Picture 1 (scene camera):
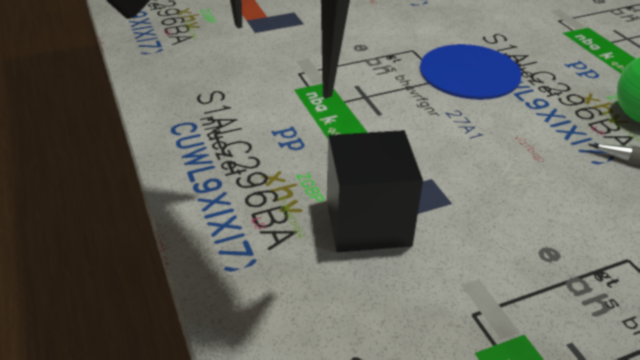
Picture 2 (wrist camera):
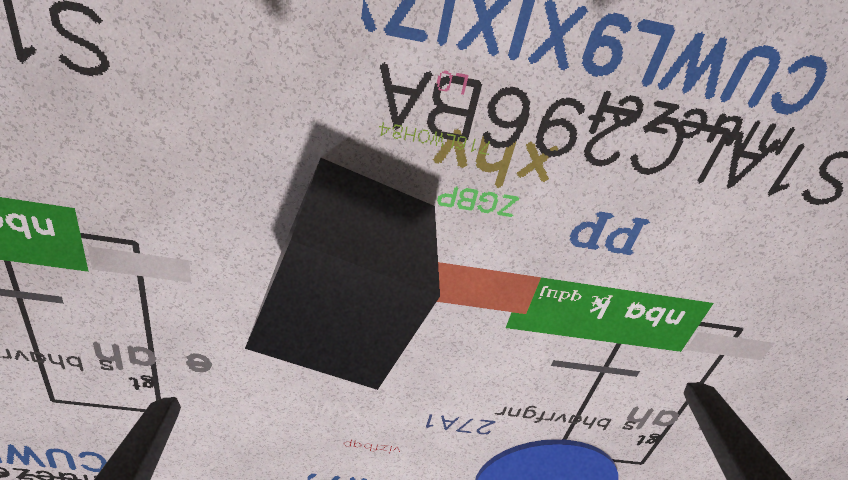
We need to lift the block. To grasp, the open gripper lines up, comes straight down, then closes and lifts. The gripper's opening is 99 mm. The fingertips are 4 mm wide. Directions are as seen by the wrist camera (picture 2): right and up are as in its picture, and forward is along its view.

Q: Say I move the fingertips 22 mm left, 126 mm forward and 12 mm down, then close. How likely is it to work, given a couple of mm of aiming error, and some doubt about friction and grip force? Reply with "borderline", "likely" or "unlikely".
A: unlikely
